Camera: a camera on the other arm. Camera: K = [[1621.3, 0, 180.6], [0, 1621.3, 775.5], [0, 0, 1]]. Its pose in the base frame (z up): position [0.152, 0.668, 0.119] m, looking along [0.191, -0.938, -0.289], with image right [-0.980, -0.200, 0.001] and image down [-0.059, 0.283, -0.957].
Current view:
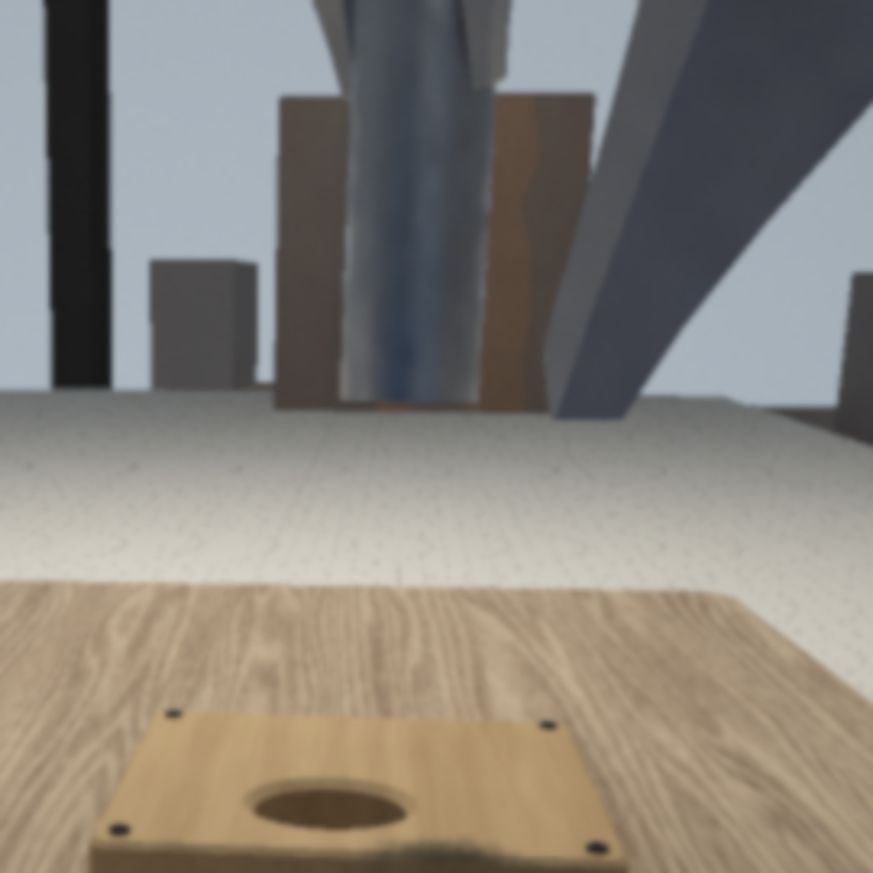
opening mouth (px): (330, 802)
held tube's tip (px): (409, 400)
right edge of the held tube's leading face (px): (478, 401)
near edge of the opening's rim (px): (327, 826)
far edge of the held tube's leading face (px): (407, 399)
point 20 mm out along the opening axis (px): (332, 703)
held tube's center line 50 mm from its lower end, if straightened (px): (421, 105)
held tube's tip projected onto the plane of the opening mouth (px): (392, 803)
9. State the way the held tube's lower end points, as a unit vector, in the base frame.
[0.00, 0.04, -1.00]
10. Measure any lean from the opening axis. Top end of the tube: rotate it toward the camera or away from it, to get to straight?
Toward
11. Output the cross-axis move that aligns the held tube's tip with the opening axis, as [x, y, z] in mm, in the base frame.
[12.1, 1.6, 0.0]
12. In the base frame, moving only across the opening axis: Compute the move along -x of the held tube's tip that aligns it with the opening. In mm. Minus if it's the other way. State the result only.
-12
